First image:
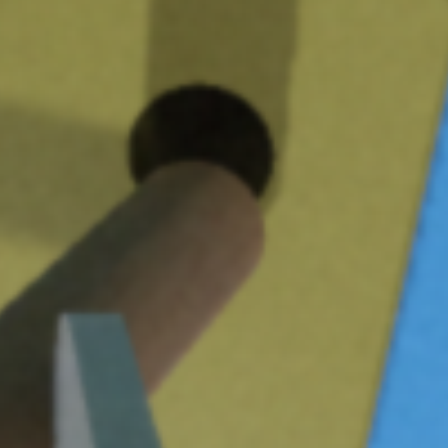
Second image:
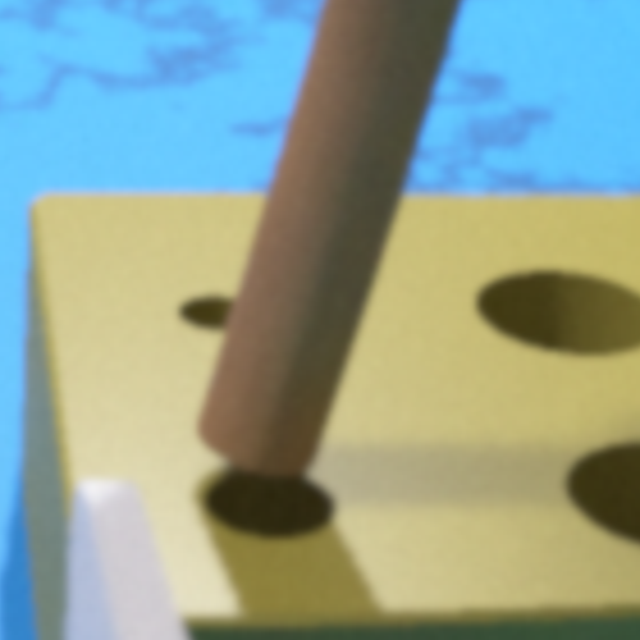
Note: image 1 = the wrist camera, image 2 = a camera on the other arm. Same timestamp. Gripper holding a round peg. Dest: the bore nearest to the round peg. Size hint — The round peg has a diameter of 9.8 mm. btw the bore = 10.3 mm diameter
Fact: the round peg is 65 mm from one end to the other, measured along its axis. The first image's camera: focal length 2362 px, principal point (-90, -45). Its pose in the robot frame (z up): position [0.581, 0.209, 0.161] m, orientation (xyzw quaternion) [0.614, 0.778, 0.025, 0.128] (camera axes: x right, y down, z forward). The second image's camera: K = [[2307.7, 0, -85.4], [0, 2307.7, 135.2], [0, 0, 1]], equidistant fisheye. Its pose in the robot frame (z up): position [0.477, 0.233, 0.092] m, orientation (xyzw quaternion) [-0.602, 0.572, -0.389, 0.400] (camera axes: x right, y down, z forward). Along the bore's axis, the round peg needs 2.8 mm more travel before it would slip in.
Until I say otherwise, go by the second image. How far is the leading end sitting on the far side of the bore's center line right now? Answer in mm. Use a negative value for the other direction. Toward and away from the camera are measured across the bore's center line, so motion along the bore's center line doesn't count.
4.3
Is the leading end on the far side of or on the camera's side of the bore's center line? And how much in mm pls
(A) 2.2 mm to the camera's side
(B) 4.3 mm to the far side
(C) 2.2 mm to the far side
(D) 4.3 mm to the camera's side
B
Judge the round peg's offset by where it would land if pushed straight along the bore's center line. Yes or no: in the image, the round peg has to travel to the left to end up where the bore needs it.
No
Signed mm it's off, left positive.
1.5 mm
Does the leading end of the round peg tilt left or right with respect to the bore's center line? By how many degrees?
left, 12°
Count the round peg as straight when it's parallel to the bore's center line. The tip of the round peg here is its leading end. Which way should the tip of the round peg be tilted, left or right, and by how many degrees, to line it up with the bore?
Right, 12 degrees
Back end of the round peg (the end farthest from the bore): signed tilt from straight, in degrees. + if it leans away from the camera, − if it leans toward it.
3°
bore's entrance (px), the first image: (200, 154)
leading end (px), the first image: (195, 230)
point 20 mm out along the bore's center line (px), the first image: (184, 244)
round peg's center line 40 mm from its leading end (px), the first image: (6, 428)
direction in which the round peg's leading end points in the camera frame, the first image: [0.37, -0.16, 0.92]
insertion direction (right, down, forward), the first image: [0.17, -0.20, 0.97]
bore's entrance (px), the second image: (270, 503)
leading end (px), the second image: (256, 442)
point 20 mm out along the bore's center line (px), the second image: (291, 267)
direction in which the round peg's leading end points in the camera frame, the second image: [-0.21, 0.91, 0.36]
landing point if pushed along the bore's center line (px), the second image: (253, 473)
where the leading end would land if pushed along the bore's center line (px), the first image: (197, 217)
